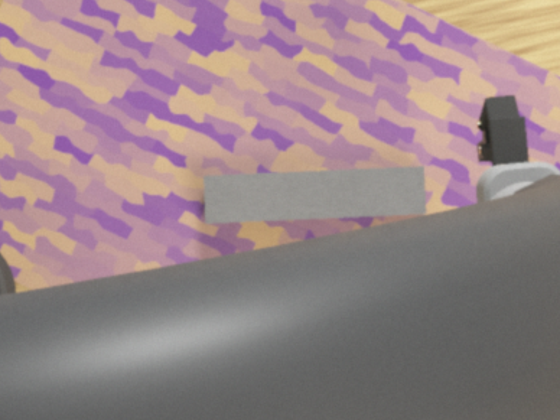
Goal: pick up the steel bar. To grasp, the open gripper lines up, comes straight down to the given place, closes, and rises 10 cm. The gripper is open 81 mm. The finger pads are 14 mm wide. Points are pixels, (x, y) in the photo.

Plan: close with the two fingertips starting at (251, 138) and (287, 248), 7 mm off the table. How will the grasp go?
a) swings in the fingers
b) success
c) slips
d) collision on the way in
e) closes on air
a
